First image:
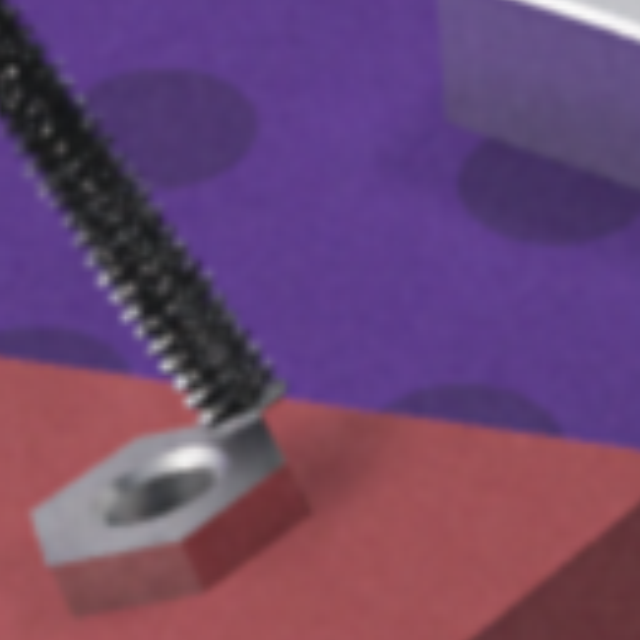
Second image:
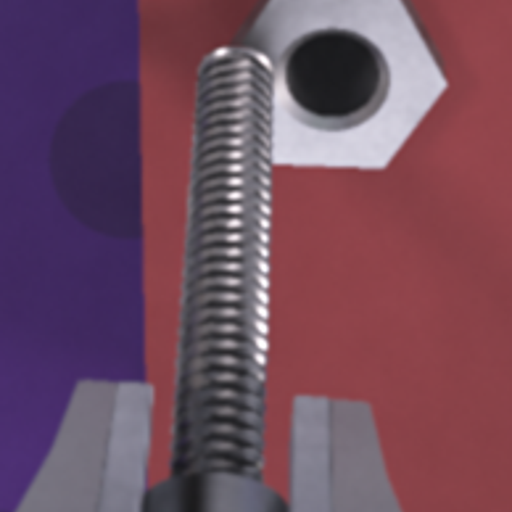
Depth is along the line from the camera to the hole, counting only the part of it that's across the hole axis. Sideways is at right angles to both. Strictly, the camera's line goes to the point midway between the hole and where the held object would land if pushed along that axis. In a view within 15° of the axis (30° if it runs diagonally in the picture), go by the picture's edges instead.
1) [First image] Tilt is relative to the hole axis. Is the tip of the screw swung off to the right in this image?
Yes.

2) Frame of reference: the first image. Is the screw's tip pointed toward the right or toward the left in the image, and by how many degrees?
Toward the right, 9°

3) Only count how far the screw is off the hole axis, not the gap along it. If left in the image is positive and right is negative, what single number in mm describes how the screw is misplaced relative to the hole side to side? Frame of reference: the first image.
-6.8 mm

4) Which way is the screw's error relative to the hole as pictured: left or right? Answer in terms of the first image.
Right

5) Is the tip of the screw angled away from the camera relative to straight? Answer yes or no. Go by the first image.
no

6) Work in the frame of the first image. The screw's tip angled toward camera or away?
toward

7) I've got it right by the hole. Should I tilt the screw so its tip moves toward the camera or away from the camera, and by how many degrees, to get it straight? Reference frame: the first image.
Tip away from the camera, 13°

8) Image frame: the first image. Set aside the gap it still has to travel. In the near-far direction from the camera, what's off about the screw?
It's too far from the camera.
